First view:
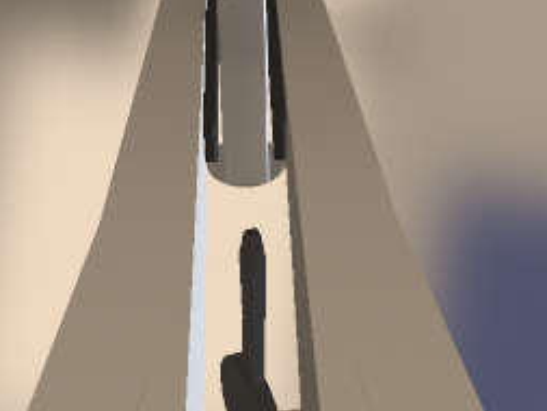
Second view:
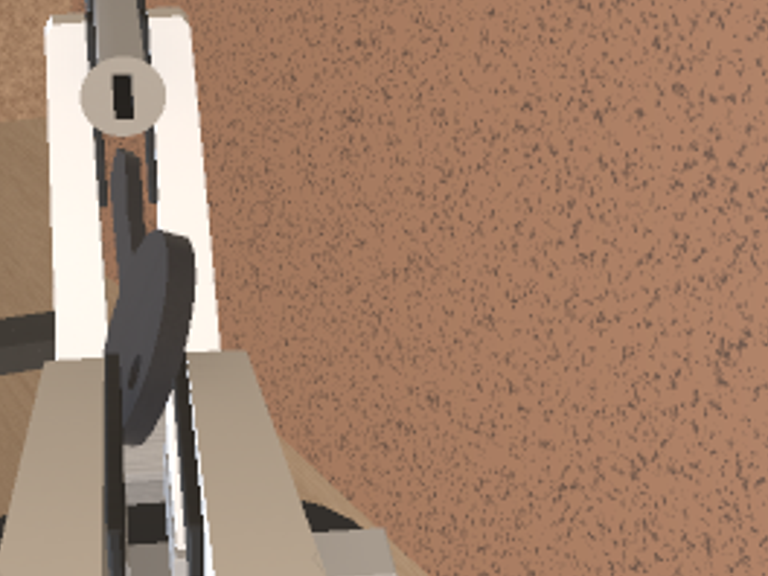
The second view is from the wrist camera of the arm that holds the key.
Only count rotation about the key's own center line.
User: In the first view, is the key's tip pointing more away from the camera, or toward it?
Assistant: toward
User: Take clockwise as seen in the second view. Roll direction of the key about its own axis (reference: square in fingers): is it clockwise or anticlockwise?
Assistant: clockwise
